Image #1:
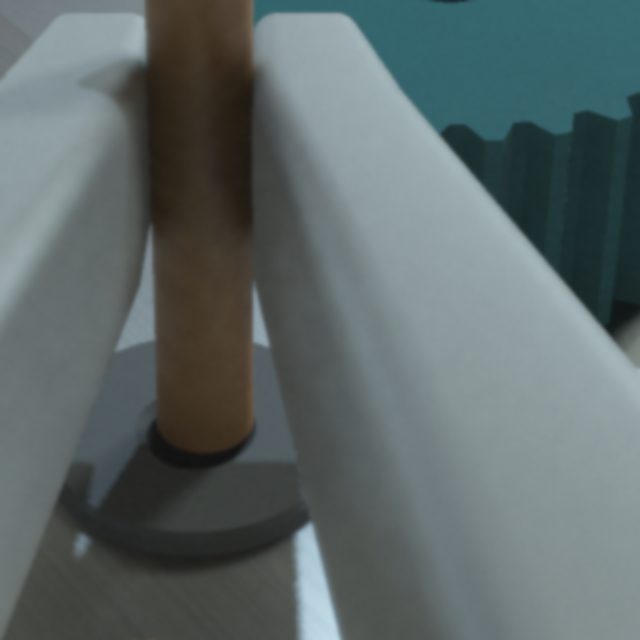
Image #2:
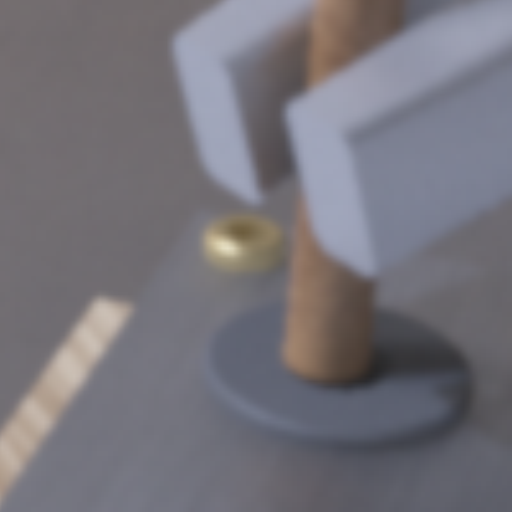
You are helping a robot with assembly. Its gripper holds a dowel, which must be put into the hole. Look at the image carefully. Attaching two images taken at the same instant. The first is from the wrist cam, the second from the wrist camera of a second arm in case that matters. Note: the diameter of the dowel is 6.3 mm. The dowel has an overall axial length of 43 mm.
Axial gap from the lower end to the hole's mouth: 0.2 mm
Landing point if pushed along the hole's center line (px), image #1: [205, 422]
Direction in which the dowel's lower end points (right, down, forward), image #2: [0.01, 0.89, 0.45]
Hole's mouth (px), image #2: [338, 362]
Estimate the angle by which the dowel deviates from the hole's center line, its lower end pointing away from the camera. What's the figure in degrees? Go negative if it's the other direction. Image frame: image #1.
0
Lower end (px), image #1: [205, 420]
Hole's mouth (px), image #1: [195, 428]
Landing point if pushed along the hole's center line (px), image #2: [326, 361]
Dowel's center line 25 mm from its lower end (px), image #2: [355, 55]
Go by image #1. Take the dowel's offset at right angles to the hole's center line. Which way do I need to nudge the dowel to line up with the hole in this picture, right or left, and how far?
Left, 0.6 mm
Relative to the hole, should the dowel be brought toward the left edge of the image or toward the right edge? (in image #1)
It should be brought toward the left edge.
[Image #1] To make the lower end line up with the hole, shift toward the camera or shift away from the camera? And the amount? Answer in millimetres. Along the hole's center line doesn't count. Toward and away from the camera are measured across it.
Toward, 0.6 mm
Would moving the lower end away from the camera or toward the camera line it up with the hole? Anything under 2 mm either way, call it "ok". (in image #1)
ok
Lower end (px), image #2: [326, 359]
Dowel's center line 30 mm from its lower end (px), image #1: [199, 21]
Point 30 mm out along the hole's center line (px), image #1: [187, 29]
